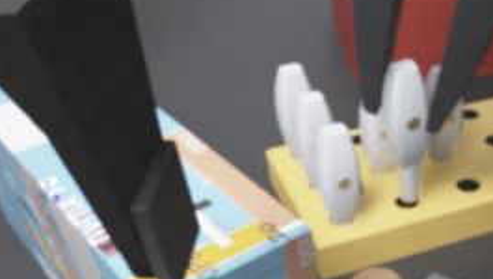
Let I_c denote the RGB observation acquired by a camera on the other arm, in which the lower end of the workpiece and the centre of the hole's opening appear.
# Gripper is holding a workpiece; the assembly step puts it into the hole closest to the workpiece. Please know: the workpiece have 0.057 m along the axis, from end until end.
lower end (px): (410, 195)
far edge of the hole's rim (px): (407, 194)
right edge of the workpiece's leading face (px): (420, 195)
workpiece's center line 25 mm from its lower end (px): (407, 144)
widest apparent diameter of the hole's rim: 24 px
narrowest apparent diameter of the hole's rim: 14 px
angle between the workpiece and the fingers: 14°
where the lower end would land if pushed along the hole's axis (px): (410, 202)
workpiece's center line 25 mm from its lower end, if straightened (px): (410, 141)

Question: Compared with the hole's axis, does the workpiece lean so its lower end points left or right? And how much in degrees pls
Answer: 3° right

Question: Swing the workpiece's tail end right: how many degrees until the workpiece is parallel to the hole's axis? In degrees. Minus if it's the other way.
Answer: +3

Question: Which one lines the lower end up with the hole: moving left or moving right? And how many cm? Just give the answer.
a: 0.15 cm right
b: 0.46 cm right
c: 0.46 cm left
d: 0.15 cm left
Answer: d

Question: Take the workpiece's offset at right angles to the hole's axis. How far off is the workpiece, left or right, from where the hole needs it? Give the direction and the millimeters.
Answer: 1.5 mm right

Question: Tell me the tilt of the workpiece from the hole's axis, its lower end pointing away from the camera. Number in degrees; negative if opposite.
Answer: +4

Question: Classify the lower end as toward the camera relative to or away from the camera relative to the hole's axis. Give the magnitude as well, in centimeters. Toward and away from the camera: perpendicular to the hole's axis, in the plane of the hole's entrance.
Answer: 0.07 cm toward
